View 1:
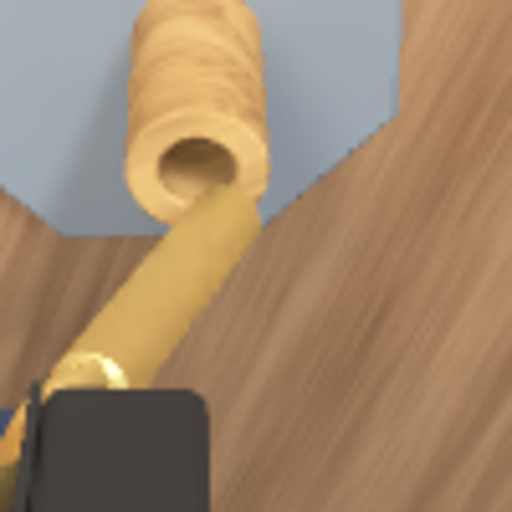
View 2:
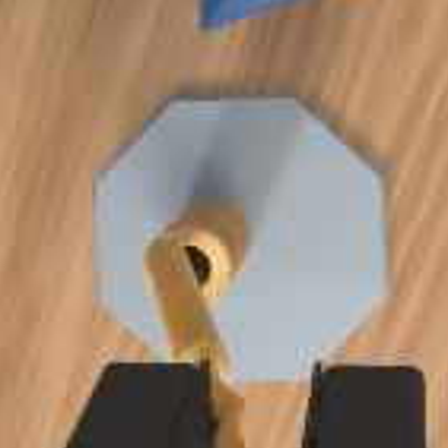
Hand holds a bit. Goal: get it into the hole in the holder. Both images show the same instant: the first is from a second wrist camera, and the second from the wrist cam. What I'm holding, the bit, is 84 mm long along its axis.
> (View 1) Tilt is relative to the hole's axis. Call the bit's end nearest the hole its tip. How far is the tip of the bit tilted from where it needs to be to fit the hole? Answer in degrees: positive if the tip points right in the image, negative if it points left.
+18°

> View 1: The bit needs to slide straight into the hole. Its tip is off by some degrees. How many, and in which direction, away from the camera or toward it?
12 degrees, away from the camera.

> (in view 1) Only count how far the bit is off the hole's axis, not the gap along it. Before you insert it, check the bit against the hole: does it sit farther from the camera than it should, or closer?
Farther

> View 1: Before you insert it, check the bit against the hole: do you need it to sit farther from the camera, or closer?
Closer

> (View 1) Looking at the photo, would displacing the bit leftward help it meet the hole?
Yes

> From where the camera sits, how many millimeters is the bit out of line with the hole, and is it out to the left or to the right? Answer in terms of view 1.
3 mm, to the right
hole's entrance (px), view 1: [197, 173]
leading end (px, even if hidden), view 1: [228, 215]
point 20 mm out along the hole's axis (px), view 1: [198, 299]
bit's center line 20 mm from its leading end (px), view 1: [160, 301]
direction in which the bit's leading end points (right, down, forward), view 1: [0.39, -0.34, 0.86]
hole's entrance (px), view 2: [187, 268]
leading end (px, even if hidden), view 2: [165, 256]
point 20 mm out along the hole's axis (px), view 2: [162, 297]
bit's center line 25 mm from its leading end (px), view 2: [188, 324]
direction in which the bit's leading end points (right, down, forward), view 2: [-0.23, -0.34, 0.91]
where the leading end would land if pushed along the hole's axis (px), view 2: [169, 252]
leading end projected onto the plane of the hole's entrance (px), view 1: [227, 195]
